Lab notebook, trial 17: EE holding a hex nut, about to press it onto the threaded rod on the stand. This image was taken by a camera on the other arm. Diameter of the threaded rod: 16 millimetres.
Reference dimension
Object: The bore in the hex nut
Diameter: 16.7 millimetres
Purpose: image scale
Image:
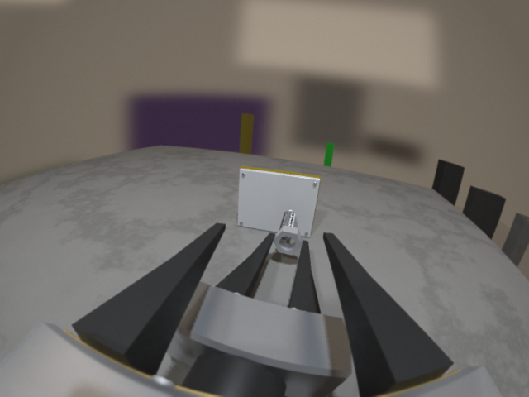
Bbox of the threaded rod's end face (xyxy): [278, 228, 291, 239]
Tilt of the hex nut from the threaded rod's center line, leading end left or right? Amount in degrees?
3° right
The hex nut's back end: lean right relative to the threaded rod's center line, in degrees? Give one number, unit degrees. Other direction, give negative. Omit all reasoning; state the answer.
-3
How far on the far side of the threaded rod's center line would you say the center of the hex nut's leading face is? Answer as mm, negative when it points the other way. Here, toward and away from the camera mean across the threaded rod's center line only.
0
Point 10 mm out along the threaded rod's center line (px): [284, 238]
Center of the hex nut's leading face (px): [289, 237]
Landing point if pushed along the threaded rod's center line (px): [289, 235]
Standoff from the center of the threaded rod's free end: 5 mm
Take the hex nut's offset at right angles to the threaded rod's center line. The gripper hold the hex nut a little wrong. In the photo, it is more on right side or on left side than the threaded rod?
Right side
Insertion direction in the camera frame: [0.20, -0.32, 0.92]
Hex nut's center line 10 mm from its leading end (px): [287, 241]
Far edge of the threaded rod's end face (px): [284, 239]
